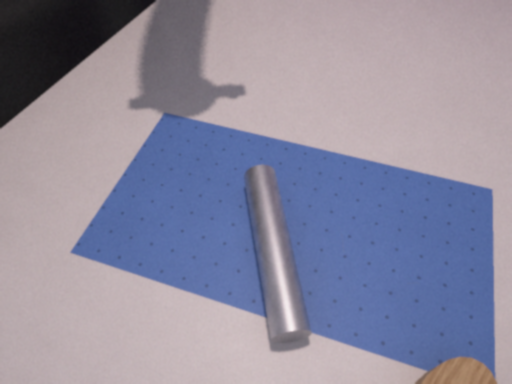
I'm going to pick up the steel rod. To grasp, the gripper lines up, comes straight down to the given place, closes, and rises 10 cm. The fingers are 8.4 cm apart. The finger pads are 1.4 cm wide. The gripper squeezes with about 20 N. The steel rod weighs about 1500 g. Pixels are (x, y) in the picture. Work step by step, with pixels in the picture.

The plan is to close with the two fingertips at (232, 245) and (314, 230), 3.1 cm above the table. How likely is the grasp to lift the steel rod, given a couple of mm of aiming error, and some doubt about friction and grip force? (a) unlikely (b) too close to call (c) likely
Way in: clear.
The fingers overlap it by 0.6 cm from their tips.
They meet a corner or a slope.
That's too steep for friction to hold.
Answer: a
